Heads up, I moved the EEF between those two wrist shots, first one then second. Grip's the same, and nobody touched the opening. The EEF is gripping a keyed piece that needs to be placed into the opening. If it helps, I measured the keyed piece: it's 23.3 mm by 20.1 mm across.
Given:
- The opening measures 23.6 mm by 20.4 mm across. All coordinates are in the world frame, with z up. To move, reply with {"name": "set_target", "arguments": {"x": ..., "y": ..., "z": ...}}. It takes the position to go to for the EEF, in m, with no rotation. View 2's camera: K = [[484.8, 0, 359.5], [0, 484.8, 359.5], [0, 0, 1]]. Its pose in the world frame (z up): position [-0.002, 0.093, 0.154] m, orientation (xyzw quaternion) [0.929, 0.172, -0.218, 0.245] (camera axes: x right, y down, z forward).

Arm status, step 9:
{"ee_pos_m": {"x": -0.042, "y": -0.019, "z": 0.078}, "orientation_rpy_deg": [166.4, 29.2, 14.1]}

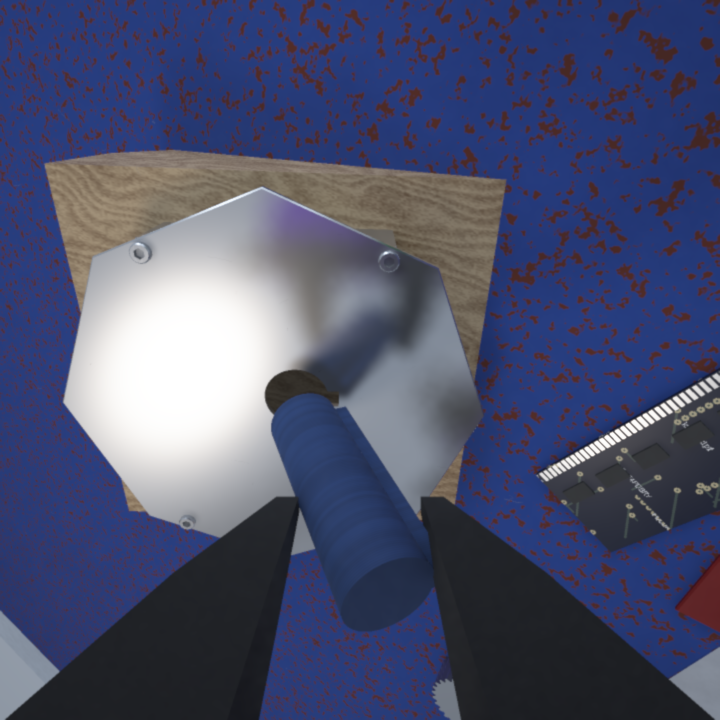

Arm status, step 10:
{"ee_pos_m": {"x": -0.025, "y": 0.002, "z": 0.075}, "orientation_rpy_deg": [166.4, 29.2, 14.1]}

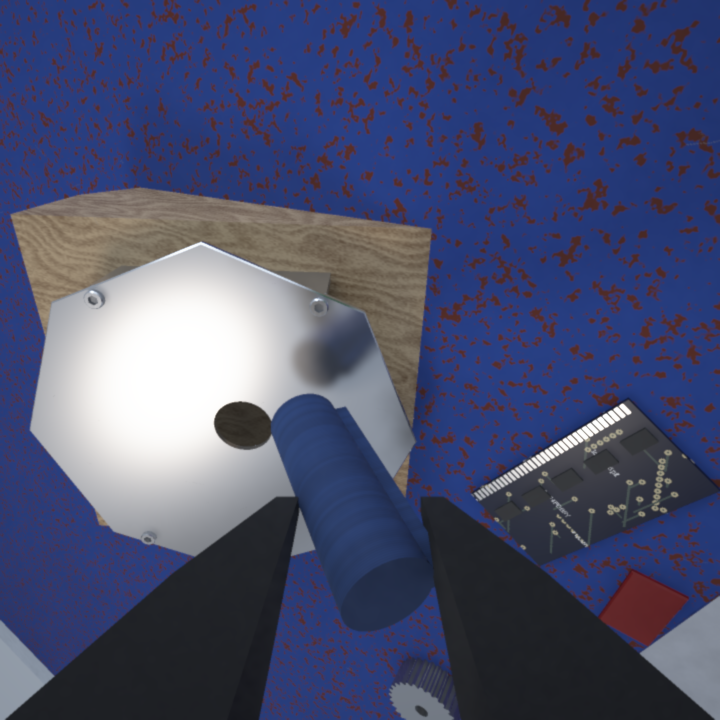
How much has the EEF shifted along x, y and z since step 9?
{"x": 0.017, "y": 0.021, "z": -0.003}
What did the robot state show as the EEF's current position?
{"x": -0.025, "y": 0.002, "z": 0.075}
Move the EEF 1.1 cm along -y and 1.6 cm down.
{"name": "set_target", "arguments": {"x": -0.025, "y": -0.009, "z": 0.059}}
